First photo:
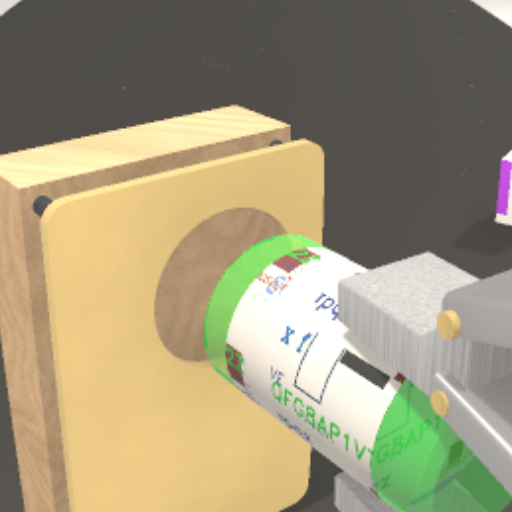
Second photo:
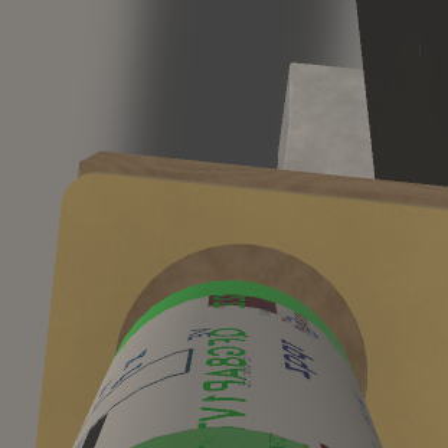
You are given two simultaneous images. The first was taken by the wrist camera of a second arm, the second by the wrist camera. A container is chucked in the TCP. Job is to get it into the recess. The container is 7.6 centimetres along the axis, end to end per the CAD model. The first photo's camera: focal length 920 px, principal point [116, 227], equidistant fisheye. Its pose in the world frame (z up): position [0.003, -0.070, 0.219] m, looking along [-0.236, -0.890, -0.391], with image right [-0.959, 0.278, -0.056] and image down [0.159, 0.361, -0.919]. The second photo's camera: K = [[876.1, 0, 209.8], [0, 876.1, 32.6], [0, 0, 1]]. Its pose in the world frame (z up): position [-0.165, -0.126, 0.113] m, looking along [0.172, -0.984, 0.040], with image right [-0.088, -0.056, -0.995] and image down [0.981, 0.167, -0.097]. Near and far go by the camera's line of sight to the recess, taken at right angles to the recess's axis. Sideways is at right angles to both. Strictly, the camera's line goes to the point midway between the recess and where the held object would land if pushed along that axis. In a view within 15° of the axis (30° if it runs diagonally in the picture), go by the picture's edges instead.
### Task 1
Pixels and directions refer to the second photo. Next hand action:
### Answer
It's lined up and straight, so slide it straight in.
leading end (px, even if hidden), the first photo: [265, 308]
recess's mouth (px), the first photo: [227, 289]
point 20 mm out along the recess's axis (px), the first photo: [274, 319]
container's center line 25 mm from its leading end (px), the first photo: [331, 349]
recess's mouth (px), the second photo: [240, 372]
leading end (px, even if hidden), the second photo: [231, 404]
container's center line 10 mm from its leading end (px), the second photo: [230, 430]
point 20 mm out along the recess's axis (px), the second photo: [240, 415]
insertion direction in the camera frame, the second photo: [0.04, 0.05, 1.00]
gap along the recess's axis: 16.4 mm
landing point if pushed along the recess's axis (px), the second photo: [232, 370]
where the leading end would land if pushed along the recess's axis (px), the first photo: [228, 284]
